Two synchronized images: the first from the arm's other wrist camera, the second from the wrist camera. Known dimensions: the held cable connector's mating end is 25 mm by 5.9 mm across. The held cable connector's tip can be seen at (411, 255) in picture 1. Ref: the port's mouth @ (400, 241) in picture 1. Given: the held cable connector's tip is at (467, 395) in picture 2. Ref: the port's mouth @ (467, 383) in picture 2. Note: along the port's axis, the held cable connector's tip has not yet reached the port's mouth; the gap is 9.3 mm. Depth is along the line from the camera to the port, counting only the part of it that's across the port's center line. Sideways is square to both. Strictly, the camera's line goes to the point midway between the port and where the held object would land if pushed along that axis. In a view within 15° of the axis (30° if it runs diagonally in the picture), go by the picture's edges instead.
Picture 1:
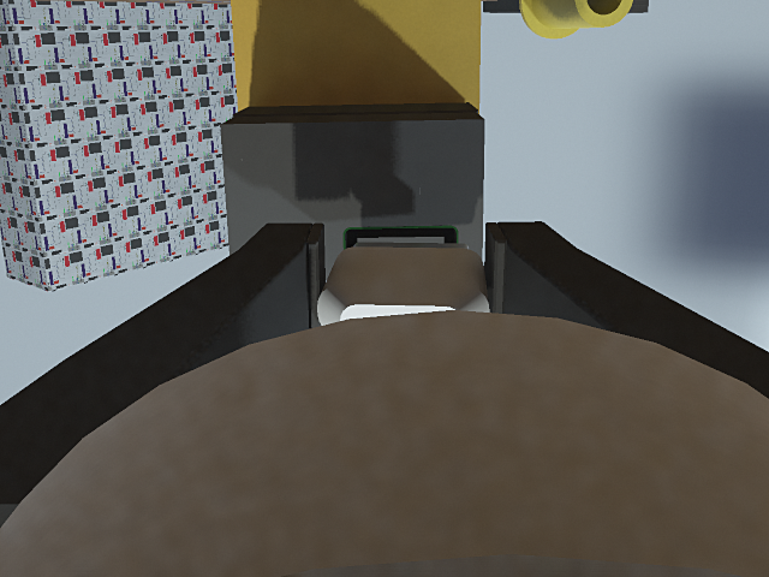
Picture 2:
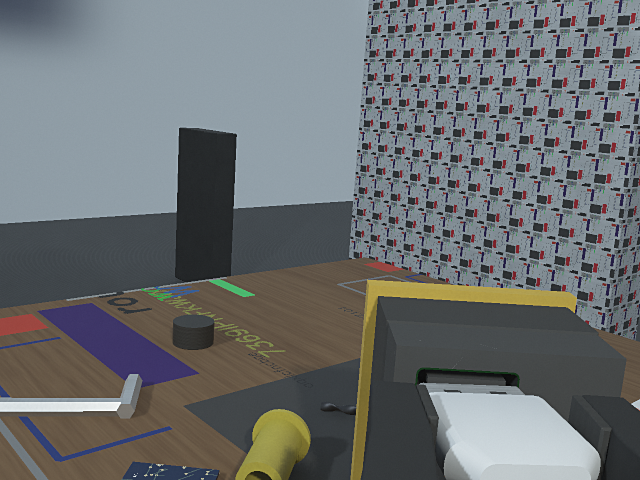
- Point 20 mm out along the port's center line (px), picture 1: (402, 265)
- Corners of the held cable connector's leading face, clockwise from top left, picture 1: (354, 241), (469, 243), (468, 269), (354, 267)
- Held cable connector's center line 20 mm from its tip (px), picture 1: (406, 285)
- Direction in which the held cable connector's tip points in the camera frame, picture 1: [0.08, -0.32, 0.94]
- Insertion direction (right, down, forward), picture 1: [0.01, -0.29, 0.96]
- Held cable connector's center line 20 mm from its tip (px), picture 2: (496, 432)
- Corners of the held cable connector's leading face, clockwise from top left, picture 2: (417, 382), (519, 386), (516, 409), (415, 405)
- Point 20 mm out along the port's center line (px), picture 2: (487, 420)
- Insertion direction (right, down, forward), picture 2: [-0.01, -0.20, 0.98]
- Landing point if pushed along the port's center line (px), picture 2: (459, 380)
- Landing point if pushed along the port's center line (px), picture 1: (410, 245)
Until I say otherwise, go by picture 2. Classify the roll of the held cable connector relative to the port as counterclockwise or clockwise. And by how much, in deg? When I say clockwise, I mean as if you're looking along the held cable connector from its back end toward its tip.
1° clockwise
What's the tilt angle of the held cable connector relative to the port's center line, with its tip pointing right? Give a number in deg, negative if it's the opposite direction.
-5
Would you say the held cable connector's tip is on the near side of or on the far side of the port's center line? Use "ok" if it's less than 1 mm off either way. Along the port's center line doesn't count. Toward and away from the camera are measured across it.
Near side
